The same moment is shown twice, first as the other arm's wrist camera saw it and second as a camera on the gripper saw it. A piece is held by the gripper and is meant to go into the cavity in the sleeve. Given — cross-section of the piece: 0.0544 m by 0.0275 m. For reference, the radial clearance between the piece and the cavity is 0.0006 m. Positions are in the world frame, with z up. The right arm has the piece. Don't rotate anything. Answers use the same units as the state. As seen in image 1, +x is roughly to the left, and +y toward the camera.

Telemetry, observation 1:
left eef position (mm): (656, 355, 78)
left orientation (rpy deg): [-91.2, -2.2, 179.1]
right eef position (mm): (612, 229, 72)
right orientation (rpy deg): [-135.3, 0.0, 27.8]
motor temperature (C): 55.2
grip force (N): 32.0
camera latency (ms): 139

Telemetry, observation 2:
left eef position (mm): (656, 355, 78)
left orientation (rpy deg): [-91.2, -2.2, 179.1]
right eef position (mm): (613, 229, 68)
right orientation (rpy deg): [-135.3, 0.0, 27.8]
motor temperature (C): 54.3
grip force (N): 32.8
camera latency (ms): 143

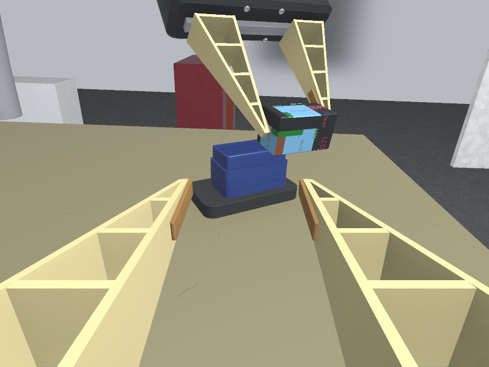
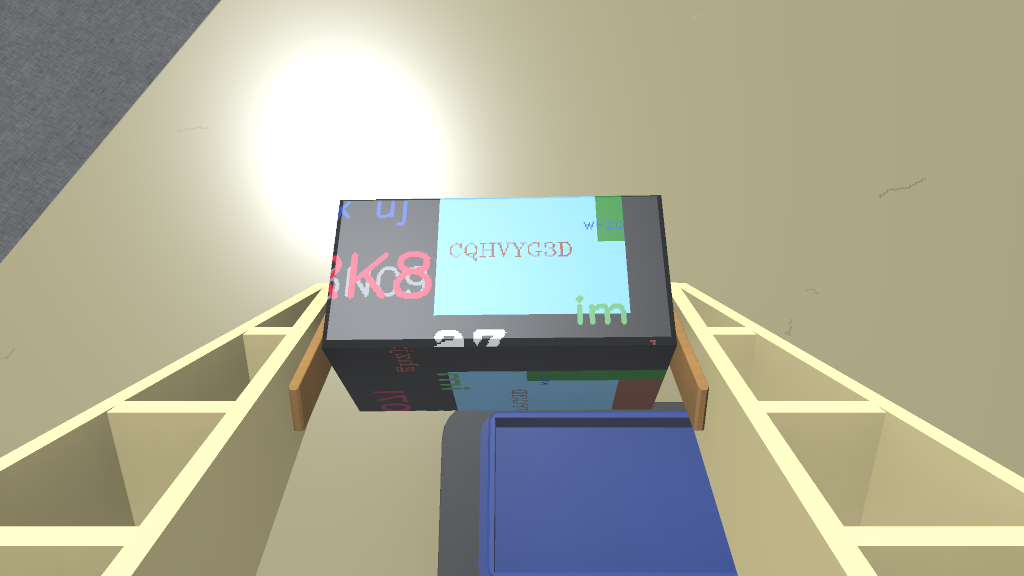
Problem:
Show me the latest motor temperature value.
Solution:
54.3 C
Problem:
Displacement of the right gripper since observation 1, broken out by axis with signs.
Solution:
(1, 0, -4)
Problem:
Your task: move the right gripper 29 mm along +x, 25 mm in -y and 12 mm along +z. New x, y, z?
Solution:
(642, 204, 80)
